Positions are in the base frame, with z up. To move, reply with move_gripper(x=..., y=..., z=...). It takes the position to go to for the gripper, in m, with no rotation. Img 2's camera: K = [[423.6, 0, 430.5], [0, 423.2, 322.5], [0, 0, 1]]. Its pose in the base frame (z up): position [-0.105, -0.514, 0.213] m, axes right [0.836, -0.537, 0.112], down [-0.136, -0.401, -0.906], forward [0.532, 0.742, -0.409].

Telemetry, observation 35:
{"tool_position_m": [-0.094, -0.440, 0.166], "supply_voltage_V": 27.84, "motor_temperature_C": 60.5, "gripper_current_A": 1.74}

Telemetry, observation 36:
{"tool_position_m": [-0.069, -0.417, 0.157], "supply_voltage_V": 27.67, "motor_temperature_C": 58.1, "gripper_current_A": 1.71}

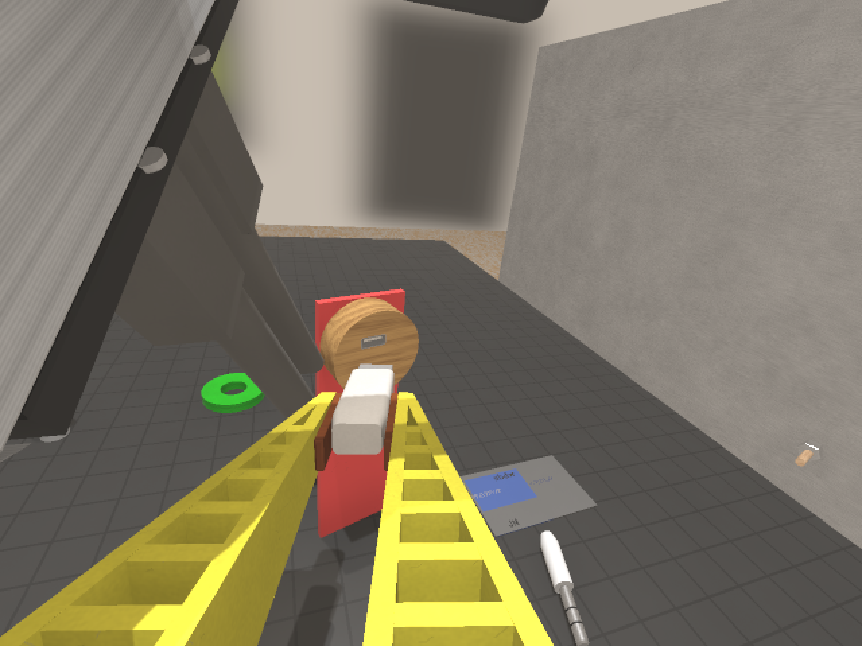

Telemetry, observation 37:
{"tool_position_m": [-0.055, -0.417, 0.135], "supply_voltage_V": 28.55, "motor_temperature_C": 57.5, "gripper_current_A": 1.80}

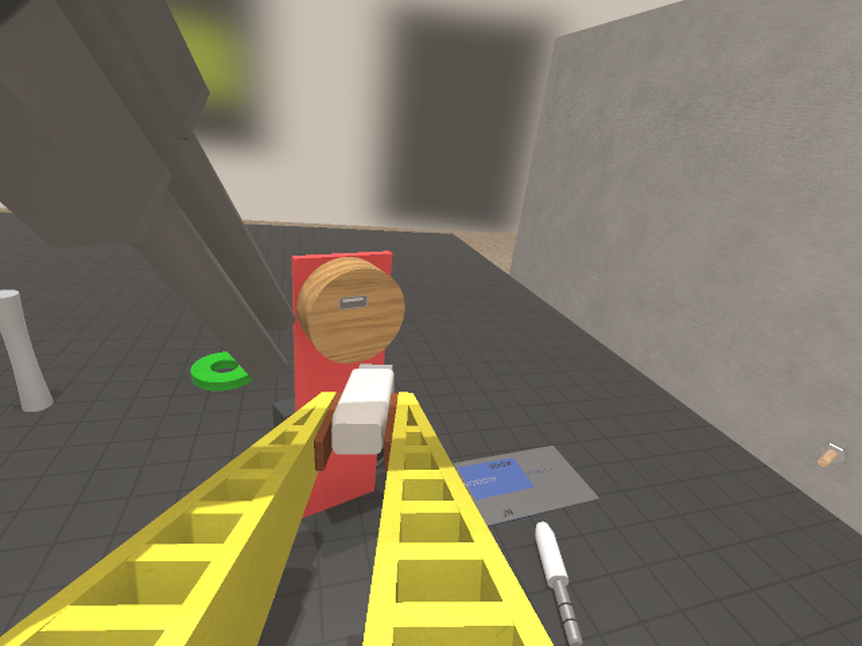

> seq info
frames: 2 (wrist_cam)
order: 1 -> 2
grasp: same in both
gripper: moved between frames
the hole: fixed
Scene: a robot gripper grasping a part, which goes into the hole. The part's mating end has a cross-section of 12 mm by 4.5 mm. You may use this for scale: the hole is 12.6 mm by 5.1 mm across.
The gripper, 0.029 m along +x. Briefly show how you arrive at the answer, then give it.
Now at [-0.055, -0.417, 0.135]
Move by [0.029, 0.000, 0.000]
x: -0.055 + 0.029 = -0.026
y: -0.417 + 0.000 = -0.417
z: 0.135 + 0.000 = 0.135
So: move_gripper(x=-0.026, y=-0.417, z=0.135)
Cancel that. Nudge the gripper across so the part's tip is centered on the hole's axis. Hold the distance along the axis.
move_gripper(x=-0.047, y=-0.417, z=0.145)
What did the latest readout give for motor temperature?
57.5 C
